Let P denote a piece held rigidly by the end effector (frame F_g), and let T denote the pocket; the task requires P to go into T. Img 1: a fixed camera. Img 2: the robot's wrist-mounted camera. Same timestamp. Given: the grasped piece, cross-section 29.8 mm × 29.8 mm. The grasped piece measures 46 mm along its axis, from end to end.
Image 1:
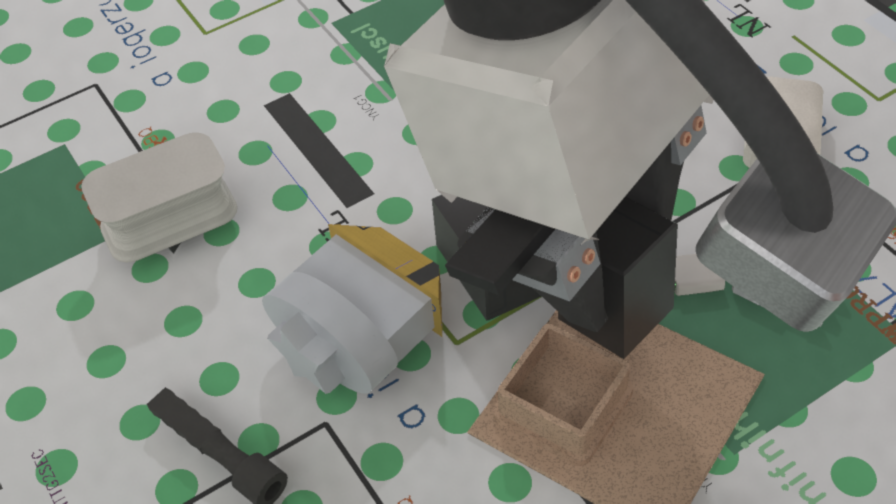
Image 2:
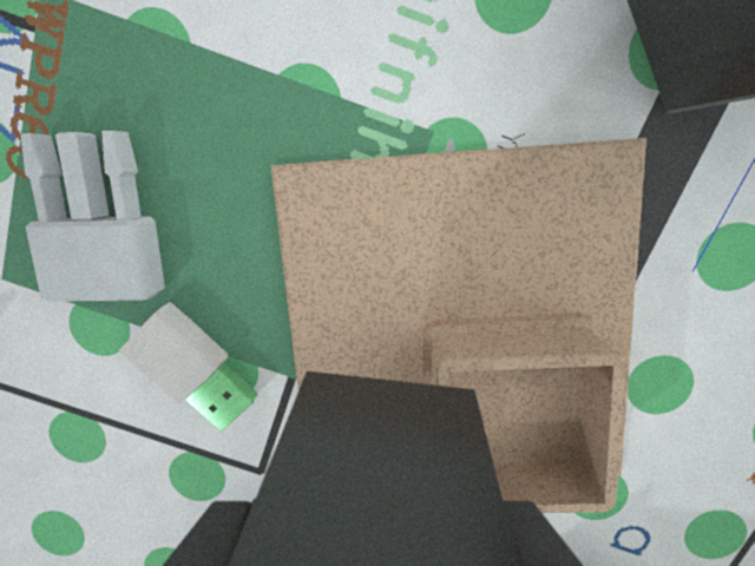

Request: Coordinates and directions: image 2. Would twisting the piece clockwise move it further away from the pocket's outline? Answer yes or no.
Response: Yes
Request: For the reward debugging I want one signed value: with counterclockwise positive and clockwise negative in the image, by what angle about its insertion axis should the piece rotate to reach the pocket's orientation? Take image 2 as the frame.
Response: 9°
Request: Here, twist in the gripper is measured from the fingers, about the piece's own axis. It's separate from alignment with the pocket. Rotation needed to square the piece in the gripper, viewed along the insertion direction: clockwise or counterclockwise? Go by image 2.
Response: Counterclockwise
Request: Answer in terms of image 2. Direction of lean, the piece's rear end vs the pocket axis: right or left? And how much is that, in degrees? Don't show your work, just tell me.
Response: left, 2°
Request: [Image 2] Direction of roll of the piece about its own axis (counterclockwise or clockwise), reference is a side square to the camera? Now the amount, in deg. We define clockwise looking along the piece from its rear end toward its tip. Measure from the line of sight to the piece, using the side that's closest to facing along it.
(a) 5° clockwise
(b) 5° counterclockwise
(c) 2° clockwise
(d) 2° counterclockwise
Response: c
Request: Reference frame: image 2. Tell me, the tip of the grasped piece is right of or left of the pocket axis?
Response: left
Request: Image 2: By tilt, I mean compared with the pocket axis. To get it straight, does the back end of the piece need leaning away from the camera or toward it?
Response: Toward the camera
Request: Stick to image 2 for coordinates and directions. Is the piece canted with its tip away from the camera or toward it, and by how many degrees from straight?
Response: Tip toward the camera, 5°
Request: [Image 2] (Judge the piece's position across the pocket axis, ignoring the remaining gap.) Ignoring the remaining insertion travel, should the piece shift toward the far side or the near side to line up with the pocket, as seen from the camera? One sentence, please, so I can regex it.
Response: It should shift toward the far side.
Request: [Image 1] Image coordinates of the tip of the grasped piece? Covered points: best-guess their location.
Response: (615, 315)
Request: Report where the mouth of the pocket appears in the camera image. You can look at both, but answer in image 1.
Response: (564, 377)
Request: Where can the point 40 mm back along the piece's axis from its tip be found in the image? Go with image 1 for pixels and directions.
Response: (615, 240)
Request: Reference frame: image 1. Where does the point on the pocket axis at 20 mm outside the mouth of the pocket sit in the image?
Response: (565, 346)
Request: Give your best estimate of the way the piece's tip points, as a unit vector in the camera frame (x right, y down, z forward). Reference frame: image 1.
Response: [0.11, 0.68, 0.73]
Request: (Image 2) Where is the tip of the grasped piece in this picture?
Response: (382, 445)
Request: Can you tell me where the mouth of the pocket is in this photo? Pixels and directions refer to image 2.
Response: (529, 440)
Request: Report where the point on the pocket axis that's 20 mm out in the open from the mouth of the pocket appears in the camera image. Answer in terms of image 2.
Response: (565, 515)
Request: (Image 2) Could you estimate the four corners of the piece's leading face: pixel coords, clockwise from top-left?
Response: (312, 372), (468, 390), (446, 510), (306, 493)
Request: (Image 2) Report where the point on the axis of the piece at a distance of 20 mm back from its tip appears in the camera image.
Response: (375, 538)
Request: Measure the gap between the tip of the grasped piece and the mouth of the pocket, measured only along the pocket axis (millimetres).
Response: 6.8 mm
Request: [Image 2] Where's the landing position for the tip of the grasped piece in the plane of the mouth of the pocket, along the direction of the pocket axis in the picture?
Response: (383, 424)
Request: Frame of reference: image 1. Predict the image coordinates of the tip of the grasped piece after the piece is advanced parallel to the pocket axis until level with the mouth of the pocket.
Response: (614, 326)
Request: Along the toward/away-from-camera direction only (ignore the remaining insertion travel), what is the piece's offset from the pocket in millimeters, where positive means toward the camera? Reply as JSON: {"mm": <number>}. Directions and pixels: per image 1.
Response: {"mm": -24.3}
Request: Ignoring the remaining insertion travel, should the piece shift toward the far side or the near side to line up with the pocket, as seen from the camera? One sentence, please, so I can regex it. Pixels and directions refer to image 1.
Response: It should shift toward the near side.
